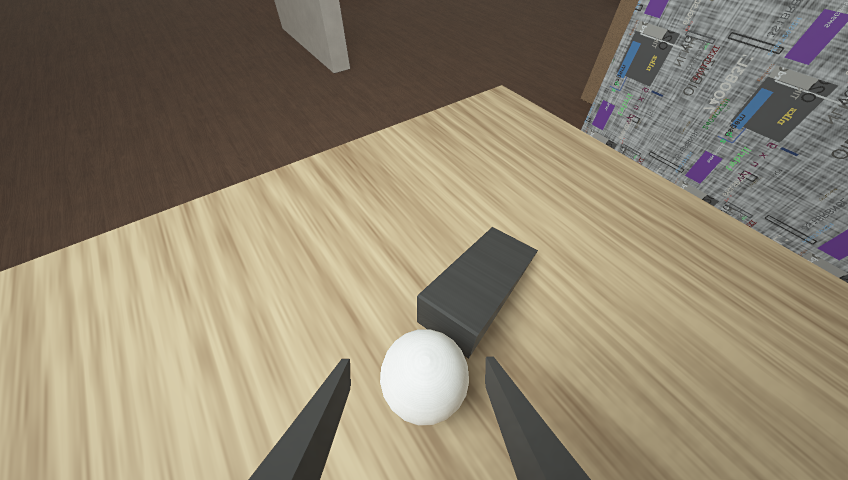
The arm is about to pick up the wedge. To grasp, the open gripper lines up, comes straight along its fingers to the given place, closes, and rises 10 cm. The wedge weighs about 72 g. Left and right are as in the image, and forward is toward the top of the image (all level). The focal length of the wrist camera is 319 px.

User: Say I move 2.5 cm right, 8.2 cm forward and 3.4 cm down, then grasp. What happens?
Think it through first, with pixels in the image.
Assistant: Open fingertips: (424, 241) and (501, 240)
Their height above the table: 5.7 cm
Way in: clear.
Between the pads: nothing. They close 2.6 cm to the side of it.
Answer: The fingers miss it, and close on air.

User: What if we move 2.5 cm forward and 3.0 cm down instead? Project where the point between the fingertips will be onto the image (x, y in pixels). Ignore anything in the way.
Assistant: (418, 334)

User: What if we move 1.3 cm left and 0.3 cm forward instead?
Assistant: (378, 361)

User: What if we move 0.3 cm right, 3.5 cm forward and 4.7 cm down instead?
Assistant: (424, 327)

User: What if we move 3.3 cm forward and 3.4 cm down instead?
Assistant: (419, 320)
